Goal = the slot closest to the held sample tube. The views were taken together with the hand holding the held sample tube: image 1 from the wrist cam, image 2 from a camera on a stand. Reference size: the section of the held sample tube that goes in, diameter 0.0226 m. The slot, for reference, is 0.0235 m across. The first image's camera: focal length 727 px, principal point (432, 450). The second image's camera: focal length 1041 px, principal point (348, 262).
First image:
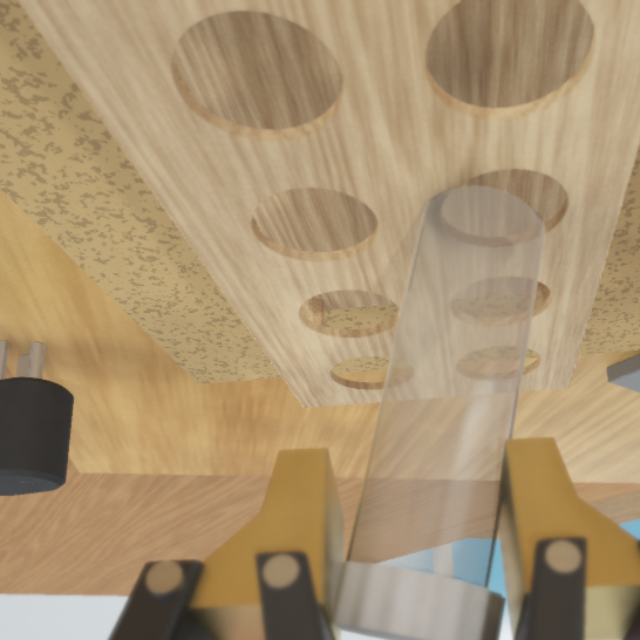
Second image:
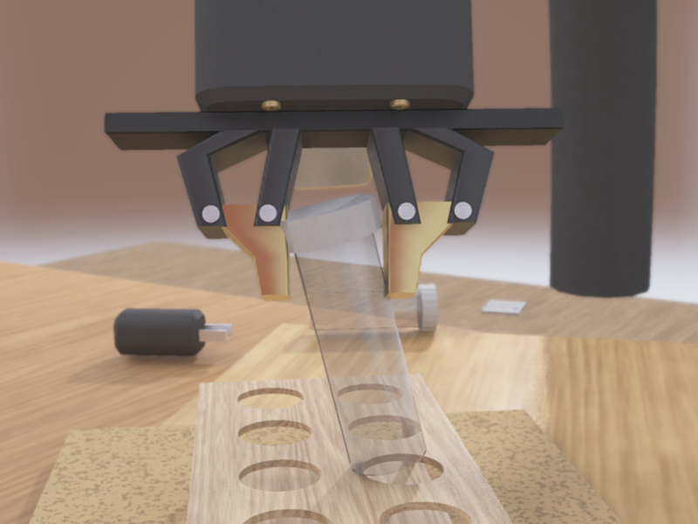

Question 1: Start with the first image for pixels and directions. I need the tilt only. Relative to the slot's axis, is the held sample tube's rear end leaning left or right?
Left

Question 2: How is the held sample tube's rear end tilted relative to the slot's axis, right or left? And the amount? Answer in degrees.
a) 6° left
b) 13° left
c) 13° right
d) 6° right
b

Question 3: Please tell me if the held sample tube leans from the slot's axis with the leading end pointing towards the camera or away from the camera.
Away

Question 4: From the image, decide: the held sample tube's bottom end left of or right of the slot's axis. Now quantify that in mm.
Left, 3.8 mm

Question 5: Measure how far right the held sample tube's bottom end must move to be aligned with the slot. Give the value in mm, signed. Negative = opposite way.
3.8
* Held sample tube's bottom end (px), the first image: (483, 222)
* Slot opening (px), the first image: (503, 211)
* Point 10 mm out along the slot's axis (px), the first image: (508, 259)
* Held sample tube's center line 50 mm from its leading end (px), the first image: (434, 484)
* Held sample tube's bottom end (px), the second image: (389, 460)
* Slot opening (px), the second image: (402, 468)
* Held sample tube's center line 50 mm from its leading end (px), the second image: (346, 294)
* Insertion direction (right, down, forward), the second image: [0.01, 0.98, 0.18]
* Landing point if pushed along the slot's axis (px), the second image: (389, 468)
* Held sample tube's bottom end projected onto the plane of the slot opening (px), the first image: (482, 211)
